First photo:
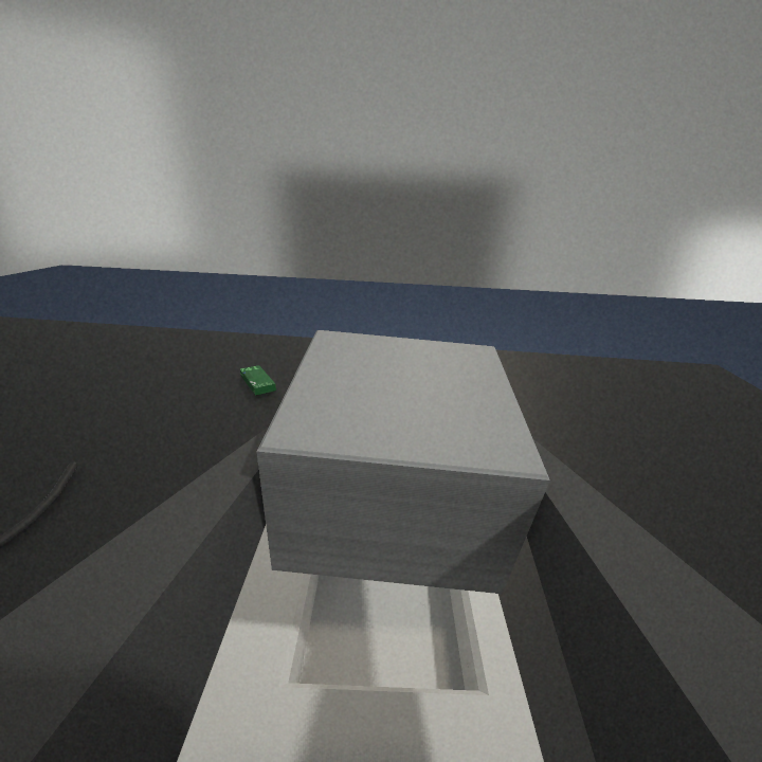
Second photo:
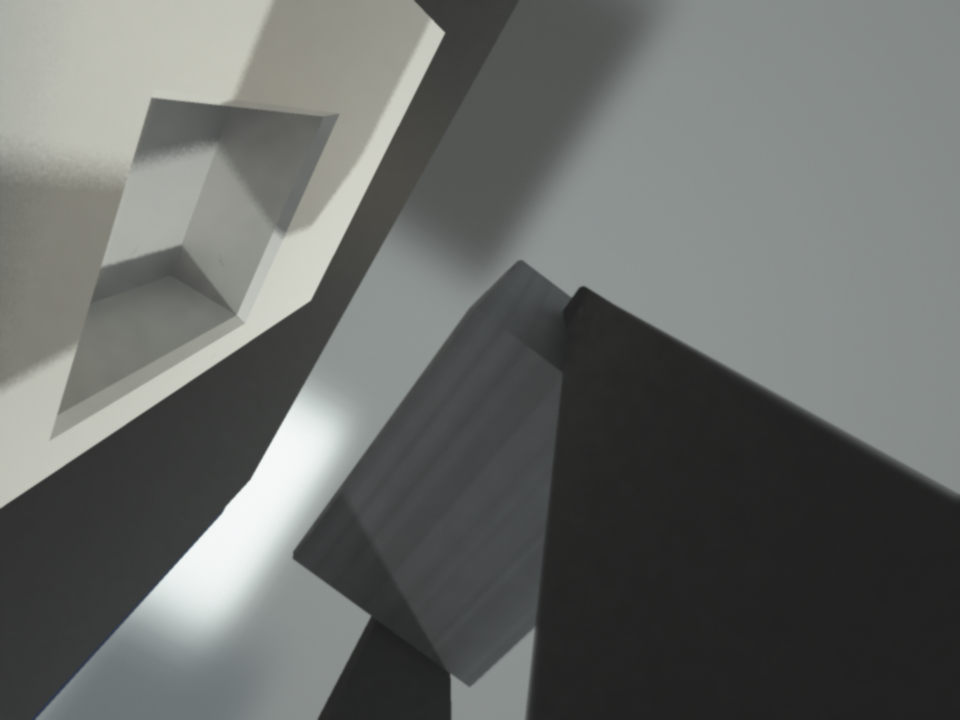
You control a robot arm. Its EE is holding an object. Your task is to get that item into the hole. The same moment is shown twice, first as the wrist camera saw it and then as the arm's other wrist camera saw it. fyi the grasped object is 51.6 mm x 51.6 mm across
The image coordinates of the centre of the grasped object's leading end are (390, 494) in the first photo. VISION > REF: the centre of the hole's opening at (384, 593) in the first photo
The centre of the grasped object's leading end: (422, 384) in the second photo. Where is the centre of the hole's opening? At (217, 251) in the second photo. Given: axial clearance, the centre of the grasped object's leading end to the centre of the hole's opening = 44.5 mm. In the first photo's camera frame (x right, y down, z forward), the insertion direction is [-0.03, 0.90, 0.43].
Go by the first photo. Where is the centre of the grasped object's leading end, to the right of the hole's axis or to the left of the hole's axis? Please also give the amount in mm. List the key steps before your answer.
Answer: Leading end at (390, 494), hole at (384, 593)
Gap along the axis ≈ 44.5 mm
Pushed straight in, it lands at (385, 599)
Its miss has a component of 0.5 px right
Scale that way ≈ 3.01 px/mm
Offset = 0.5 / 3.01 = 0.2 mm
So: right, 0.2 mm
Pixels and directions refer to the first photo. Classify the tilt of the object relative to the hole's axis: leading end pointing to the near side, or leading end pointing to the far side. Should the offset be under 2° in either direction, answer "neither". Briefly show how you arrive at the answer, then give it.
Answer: If it were straight, the object would be seen about 48° from end-on
It's seen about 42° from end-on
Its back end leans 48 - 42 = 6° to the near side, so its leading end points to the far side
So: far side
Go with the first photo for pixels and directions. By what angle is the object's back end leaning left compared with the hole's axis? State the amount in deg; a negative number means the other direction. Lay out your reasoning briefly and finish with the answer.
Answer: Leading end at (390, 494)
30 mm back along its center line: (401, 408)
If it were straight, that would be at (396, 400)
The difference has a component of 5.8 px right
At about 4.11 px/mm, that's 5.8 / 4.11 = 1.4 mm
Its back end leans asin(1.4 / 30) = 3° that way, so its leading end points left
So: -3
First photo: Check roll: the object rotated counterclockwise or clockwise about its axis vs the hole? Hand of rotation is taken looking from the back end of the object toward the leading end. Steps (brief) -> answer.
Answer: Across its leading end, its midline runs from (301, 485) to (480, 503)
Matched to the hole, that would run from (301, 488) to (479, 501)
So it's rolled about 2° clockwise
So: clockwise
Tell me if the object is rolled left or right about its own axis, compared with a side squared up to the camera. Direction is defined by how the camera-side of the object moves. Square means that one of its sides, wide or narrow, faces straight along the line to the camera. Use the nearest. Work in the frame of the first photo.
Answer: right
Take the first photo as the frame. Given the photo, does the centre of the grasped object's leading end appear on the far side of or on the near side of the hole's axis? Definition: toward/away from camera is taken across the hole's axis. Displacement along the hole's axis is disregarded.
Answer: near side
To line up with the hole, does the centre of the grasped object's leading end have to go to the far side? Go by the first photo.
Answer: yes
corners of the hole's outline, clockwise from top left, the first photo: (319, 529), (452, 534), (480, 686), (287, 678)
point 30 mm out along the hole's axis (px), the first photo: (388, 527)
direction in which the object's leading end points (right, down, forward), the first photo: [-0.07, 0.85, 0.53]
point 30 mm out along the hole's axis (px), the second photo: (359, 339)
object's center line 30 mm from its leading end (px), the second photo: (548, 478)
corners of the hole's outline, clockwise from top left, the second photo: (160, 106), (332, 122), (243, 319), (63, 425)
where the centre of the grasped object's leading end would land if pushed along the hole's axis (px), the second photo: (210, 254)
